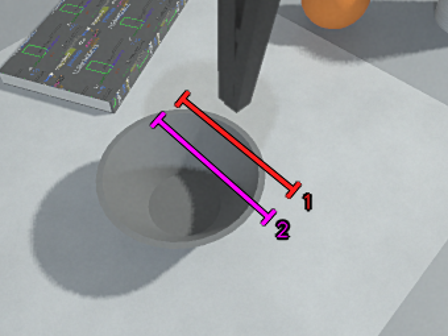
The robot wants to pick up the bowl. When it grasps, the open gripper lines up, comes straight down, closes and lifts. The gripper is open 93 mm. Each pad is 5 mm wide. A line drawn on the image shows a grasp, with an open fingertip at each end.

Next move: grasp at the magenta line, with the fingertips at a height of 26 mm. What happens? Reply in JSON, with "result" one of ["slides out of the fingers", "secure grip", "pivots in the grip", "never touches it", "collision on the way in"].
{"result": "secure grip"}
